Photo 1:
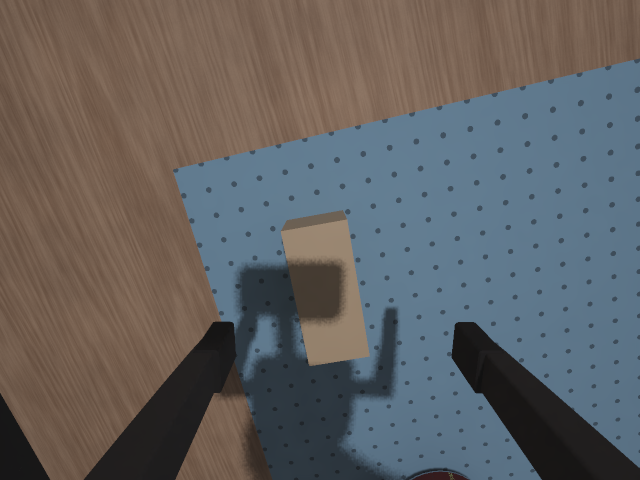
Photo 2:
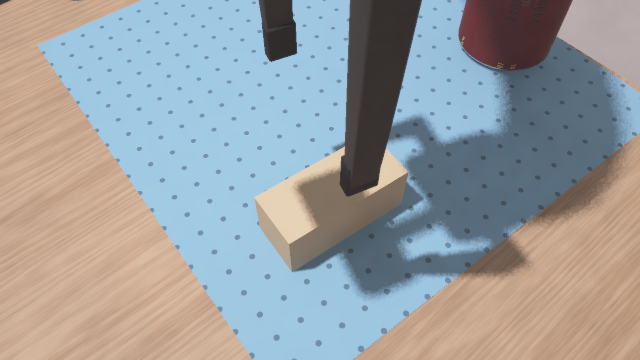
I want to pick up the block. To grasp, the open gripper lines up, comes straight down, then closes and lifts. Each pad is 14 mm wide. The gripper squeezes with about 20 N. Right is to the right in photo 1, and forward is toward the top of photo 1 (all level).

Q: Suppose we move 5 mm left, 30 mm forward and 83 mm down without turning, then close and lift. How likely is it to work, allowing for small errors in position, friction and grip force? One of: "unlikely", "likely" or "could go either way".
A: likely

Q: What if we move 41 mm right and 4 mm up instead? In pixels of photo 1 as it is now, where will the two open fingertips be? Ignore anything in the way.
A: [338, 345] and [561, 345]
